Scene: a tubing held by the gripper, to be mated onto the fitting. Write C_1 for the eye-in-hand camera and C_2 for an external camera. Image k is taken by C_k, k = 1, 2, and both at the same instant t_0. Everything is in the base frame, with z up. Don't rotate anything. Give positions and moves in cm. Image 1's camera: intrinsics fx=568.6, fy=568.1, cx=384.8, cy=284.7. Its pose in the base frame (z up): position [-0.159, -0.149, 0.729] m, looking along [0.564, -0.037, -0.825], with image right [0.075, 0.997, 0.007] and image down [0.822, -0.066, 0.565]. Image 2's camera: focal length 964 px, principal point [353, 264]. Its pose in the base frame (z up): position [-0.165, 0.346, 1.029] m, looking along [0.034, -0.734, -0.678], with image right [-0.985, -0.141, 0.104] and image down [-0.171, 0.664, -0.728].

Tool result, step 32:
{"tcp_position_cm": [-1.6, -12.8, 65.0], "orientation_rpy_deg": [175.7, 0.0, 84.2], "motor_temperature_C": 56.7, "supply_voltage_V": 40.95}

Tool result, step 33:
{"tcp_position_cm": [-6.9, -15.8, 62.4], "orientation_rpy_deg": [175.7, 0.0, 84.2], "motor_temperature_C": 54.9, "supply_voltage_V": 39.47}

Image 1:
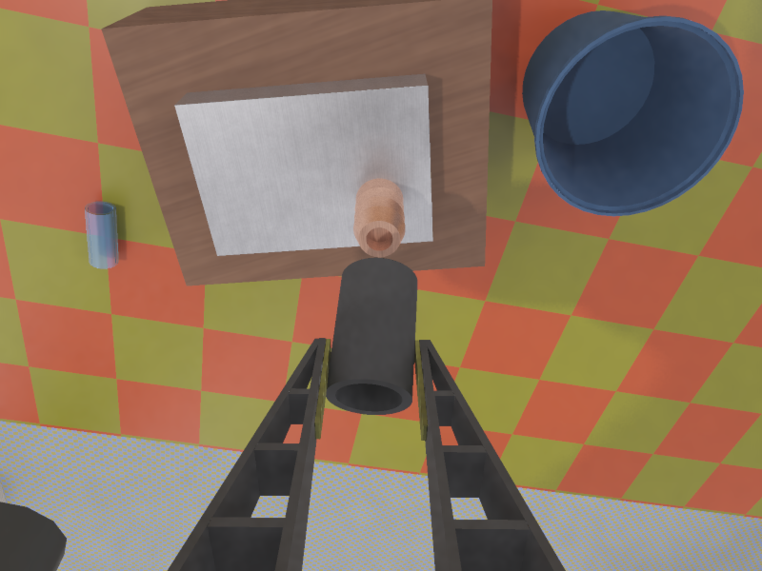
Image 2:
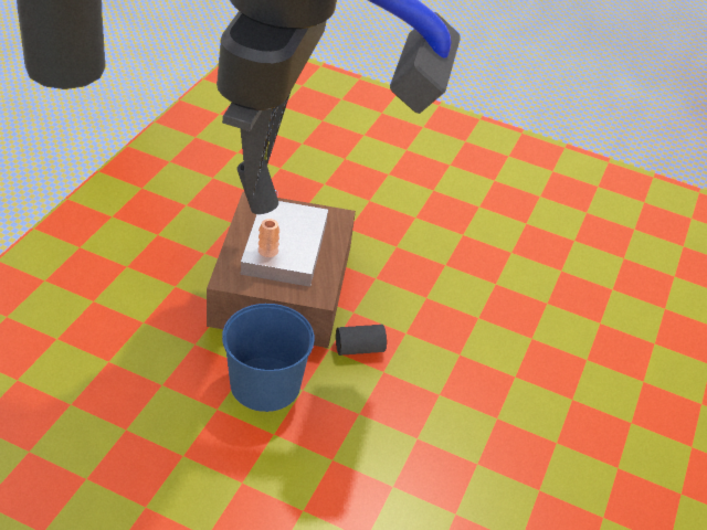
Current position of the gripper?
[-6.9, -15.8, 62.4]

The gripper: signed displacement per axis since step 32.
[-5.3, -3.0, -2.6]

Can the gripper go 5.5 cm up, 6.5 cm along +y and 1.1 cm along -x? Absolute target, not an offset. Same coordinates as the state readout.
[-8.0, -9.3, 67.9]
